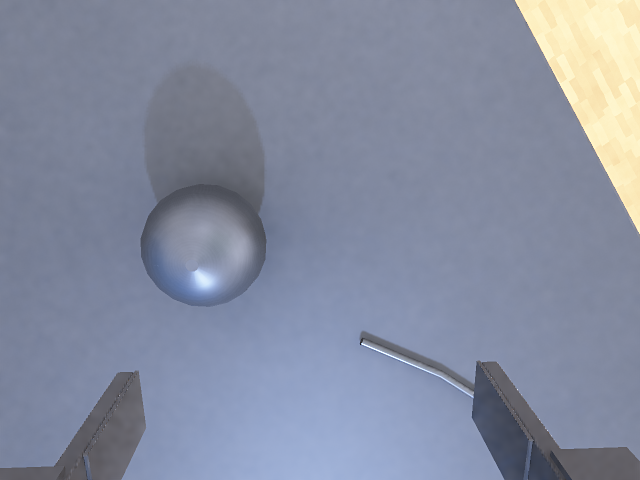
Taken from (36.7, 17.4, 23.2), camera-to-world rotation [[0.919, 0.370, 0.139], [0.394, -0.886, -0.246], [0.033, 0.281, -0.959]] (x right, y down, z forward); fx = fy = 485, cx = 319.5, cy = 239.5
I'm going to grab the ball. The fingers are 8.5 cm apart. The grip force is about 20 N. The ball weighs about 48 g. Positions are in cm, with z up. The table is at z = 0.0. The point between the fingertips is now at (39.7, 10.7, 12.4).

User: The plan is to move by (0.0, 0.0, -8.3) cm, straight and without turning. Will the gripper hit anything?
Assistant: Yes.

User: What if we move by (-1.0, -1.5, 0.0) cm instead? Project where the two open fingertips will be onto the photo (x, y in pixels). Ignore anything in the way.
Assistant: (85, 434) and (411, 423)

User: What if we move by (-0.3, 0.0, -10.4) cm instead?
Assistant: (208, 262) and (392, 258)

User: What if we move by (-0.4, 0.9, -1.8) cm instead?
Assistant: (158, 331) and (455, 323)

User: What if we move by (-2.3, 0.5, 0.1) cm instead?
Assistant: (56, 355) and (403, 345)

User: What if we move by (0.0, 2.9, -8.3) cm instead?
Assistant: (230, 219) and (438, 214)

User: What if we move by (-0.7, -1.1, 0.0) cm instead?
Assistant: (103, 425) and (430, 415)

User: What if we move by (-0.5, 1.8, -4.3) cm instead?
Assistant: (188, 271) and (444, 265)
